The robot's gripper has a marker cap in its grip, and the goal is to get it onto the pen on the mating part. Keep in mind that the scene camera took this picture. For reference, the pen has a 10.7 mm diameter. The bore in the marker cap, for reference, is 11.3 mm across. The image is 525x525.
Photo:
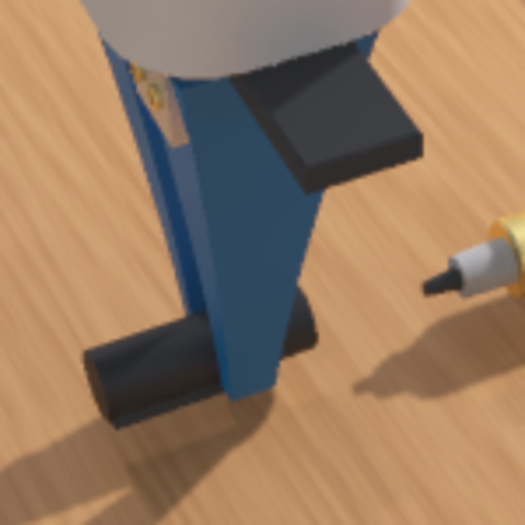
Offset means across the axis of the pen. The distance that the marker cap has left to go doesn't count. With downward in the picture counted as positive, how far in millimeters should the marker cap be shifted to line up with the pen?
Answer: +3.7 mm

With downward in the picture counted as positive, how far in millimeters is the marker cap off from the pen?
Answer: -3.7 mm
